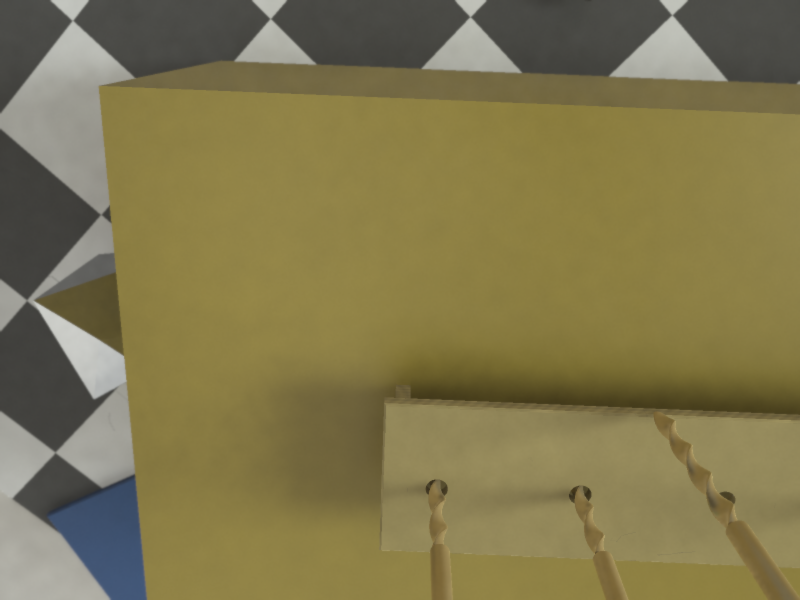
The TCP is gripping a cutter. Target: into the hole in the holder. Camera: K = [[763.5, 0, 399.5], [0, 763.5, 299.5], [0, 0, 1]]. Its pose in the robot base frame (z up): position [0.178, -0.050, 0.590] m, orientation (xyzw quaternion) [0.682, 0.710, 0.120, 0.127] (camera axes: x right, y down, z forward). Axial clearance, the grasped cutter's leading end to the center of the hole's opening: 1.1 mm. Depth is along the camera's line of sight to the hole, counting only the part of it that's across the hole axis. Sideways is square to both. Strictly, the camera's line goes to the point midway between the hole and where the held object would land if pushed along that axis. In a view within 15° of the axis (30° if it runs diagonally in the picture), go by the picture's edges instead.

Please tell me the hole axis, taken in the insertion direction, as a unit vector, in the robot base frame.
[0.00, 0.00, -1.00]

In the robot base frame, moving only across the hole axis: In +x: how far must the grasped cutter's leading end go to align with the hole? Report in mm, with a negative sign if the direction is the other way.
18

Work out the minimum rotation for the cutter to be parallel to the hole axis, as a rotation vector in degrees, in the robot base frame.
[1, 1, 0]

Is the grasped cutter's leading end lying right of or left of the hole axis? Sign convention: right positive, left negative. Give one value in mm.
-1

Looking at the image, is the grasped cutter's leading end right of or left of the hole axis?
left

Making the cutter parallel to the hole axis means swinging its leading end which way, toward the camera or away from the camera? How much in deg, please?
0.0°

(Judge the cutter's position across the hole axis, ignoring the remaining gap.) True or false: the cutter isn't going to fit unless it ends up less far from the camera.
False

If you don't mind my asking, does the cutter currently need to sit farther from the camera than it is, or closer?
farther

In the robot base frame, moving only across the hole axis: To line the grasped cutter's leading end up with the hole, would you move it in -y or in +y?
+y

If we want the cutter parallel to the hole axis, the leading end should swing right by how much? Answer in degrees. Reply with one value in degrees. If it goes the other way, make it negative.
1.1
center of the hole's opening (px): (724, 501)
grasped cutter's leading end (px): (661, 416)
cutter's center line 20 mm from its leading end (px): (701, 476)
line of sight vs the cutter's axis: 33.3°
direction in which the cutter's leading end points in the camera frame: [0.00, -0.33, 0.94]
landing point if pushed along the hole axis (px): (659, 413)
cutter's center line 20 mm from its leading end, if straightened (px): (698, 477)
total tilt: 1.1°
